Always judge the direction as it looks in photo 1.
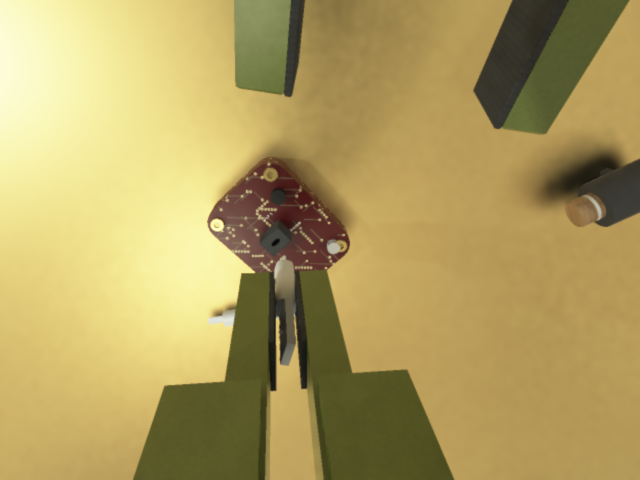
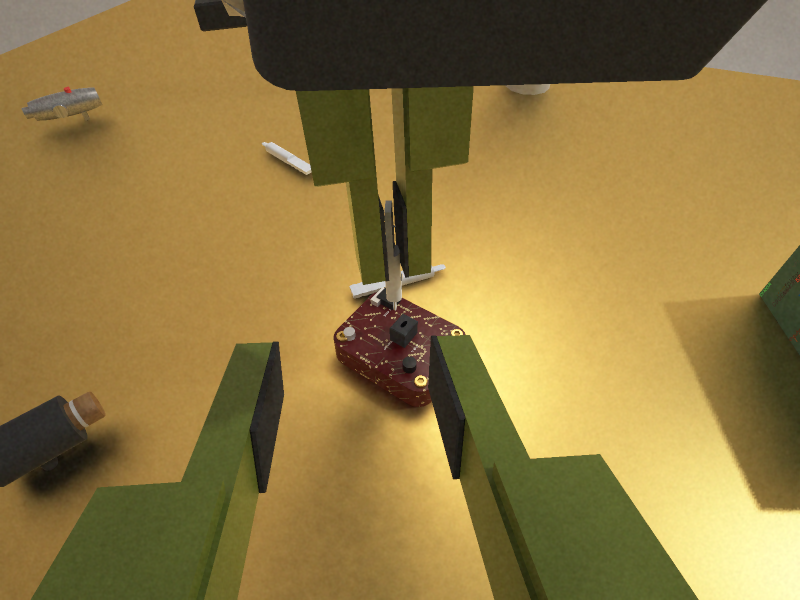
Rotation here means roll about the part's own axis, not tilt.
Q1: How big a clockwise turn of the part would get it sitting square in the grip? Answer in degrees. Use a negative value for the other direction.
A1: -15
